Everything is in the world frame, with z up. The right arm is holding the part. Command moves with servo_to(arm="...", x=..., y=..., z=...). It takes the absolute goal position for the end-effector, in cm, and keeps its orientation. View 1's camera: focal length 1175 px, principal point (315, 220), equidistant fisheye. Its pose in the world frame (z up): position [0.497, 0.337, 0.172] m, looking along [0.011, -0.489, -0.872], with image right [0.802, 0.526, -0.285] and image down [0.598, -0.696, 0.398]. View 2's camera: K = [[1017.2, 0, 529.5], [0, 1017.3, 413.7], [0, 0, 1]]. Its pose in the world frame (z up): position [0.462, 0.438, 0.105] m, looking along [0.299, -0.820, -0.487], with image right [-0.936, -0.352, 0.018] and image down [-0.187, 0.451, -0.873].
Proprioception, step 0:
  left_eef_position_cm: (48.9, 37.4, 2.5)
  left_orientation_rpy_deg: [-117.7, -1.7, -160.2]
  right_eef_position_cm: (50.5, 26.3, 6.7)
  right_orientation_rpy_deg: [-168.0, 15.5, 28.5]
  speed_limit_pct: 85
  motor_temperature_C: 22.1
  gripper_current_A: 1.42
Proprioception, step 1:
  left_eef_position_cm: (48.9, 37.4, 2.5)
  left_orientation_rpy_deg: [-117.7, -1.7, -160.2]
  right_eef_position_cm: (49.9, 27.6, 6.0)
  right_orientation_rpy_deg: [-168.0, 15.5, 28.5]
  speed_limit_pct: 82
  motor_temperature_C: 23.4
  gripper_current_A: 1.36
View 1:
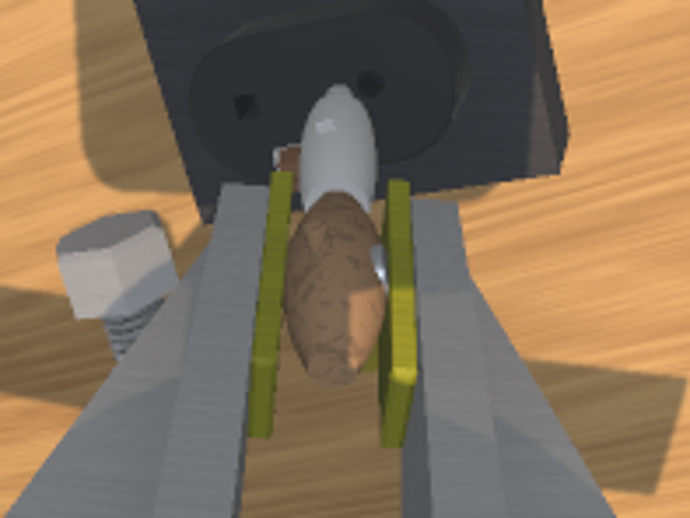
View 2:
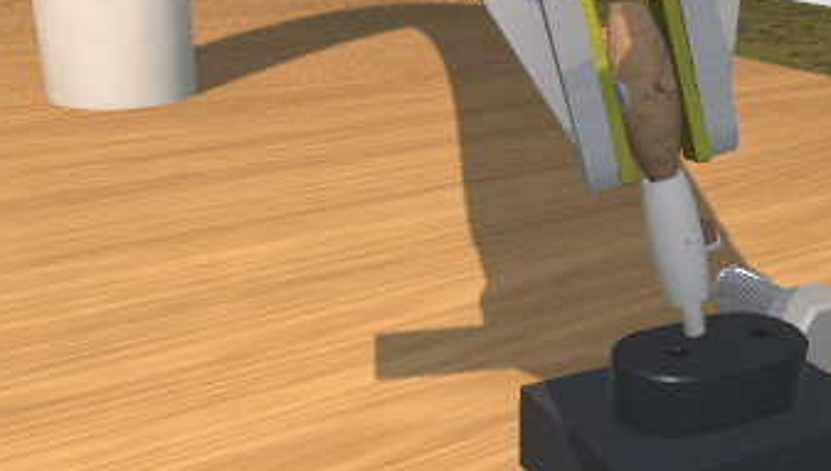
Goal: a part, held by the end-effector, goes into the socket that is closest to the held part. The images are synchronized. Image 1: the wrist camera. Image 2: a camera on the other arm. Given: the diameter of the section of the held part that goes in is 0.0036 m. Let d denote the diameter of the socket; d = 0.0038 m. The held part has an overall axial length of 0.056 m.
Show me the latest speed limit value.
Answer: 82%

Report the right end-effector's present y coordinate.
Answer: 27.6

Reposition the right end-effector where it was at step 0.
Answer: servo_to(arm="right", x=50.5, y=26.3, z=6.7)

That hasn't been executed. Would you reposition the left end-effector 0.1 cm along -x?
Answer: servo_to(arm="left", x=48.8, y=37.4, z=2.5)
